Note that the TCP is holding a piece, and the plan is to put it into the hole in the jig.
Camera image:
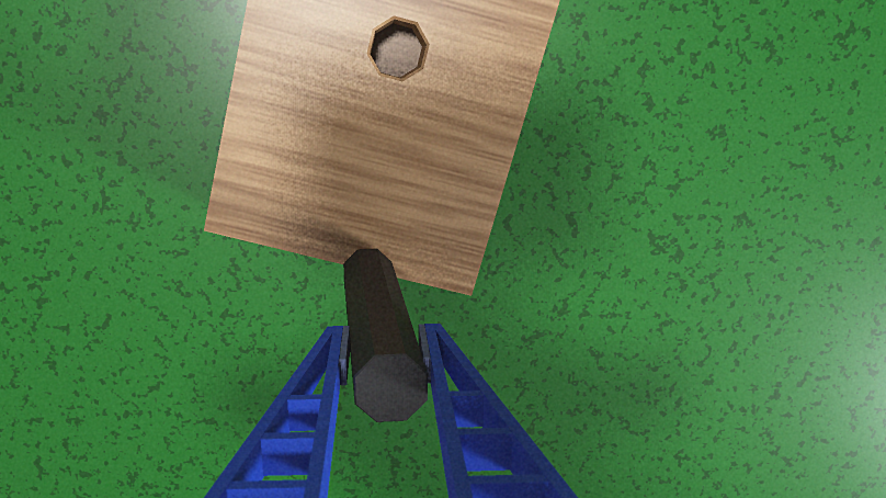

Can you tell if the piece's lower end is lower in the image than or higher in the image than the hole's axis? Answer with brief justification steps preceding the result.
Tip at (367, 272), hole at (398, 49)
Gap along the axis ≈ 1.5 mm
Pushed straight in, it lands at (367, 270)
Its miss has a component of 220.8 px down in the image
Scale that way ≈ 4.81 px/mm
Offset = 220.8 / 4.81 = 45.9 mm
Answer: lower

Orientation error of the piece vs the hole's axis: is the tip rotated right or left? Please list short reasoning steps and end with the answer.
Tip at (367, 272)
50 mm back along its center line: (385, 362)
If it were straight, that would be at (363, 356)
The difference has a component of 21.9 px right
At about 6.52 px/mm, that's 21.9 / 6.52 = 3.4 mm
Its rear end leans asin(3.4 / 50) = 4° that way, so its tip points left
Answer: left

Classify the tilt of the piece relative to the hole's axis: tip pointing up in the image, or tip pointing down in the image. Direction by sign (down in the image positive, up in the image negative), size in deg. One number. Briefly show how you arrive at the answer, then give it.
Tip at (367, 272)
50 mm back along its center line: (385, 362)
If it were straight, that would be at (363, 356)
The difference has a component of 5.4 px down in the image
At about 6.08 px/mm, that's 5.4 / 6.08 = 0.9 mm
Its rear end leans asin(0.9 / 50) = 1° that way, so its tip points up in the image
Answer: -1

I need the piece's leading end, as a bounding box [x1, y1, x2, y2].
[343, 248, 392, 295]

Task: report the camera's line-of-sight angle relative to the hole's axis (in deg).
2

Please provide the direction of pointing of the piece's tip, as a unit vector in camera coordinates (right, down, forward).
[-0.08, -0.30, 0.95]

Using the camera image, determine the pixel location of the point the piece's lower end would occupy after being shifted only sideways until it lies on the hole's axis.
(398, 48)
